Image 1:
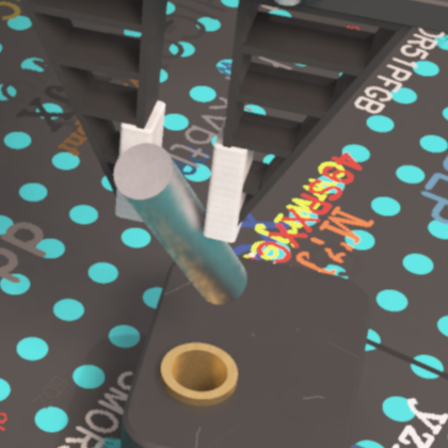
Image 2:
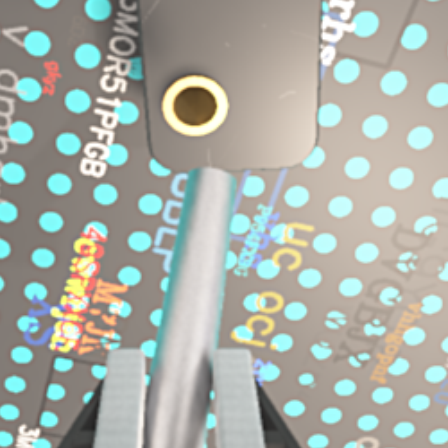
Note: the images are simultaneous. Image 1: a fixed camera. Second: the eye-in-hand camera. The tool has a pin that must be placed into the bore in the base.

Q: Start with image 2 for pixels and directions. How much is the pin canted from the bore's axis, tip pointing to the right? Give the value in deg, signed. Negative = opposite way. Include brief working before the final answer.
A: Tip at (212, 179)
30 mm back along its center line: (189, 322)
If it were straight, that would be at (223, 278)
The difference has a component of 38.2 px to the left
At about 5.38 px/mm, that's 38.2 / 5.38 = 7.1 mm
Its rear end leans asin(7.1 / 30) = 14° that way, so its tip points to the right
=> 14

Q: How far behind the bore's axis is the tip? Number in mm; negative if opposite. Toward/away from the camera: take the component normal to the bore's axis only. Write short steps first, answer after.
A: Image 2: tip at (212, 179), bore at (195, 106)
Image 1: tip at (221, 280), bore at (199, 370)
Let g be the gap along the axis, d the offset away from image 2's camera, and s the offset to the right in image 2
s ≈ 2.7 mm
In image 2 it looks 17.2 mm out along the axis: 0.44 g + 0.9 d - 0.02 s = 17.2
In image 1 it looks 21.2 mm out along the axis: 0.68 g - 0.73 d - 0.05 s = 21.2
Solving: g = 34.1 mm, d = 2.5 mm
=> 2.5

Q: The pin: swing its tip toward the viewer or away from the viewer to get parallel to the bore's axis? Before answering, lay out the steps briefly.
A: If it were straight, the pin would be seen about 34° from end-on
It's seen about 65° from end-on
Its rear end leans 65 - 34 = 31° away from the viewer, so its tip points toward the viewer
=> Away
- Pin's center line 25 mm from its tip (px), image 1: (195, 243)
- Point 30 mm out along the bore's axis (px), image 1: (210, 283)
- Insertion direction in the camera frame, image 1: [0.01, 0.73, 0.68]
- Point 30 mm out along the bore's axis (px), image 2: (199, 160)
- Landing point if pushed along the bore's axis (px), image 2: (204, 113)
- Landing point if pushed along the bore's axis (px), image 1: (208, 380)
